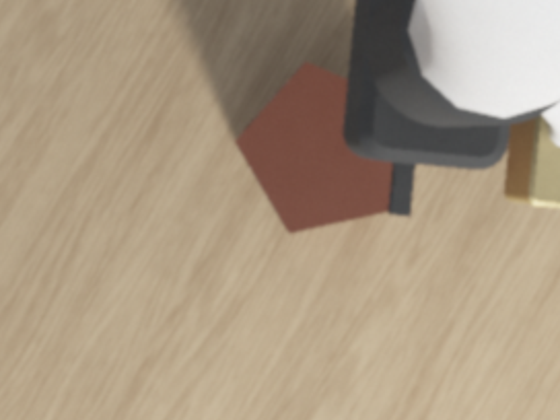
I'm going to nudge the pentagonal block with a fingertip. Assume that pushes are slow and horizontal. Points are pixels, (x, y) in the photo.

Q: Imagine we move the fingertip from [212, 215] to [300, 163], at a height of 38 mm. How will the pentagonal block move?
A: It slides along with almost no turn.
